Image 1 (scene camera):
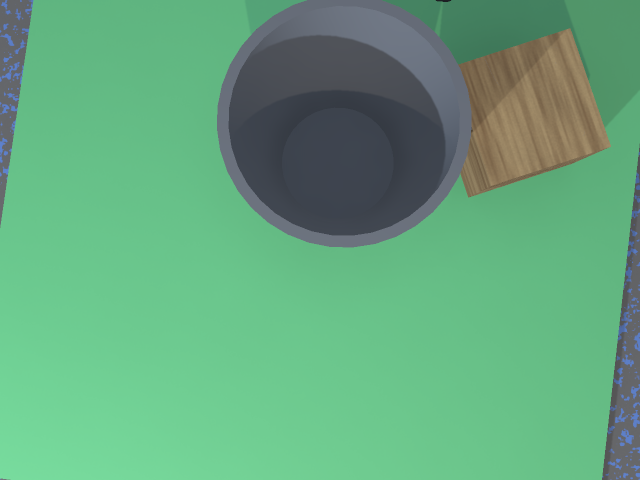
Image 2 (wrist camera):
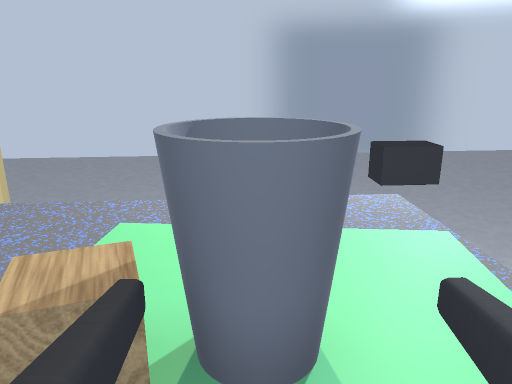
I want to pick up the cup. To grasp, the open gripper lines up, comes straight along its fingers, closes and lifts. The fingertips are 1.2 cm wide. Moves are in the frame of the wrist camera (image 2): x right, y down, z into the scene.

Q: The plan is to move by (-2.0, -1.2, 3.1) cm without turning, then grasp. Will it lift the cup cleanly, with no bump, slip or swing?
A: No

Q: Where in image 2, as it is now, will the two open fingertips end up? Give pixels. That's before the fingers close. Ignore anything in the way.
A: (113, 239) and (342, 238)

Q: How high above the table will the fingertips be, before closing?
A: 5.9 cm
